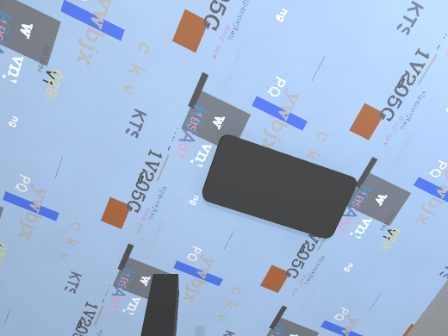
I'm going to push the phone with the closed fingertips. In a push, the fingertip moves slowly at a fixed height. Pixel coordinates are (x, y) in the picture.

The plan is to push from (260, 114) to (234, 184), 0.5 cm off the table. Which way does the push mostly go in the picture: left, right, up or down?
down

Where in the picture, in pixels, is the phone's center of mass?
(278, 188)

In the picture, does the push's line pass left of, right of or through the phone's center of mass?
Left of it

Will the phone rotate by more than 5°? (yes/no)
yes
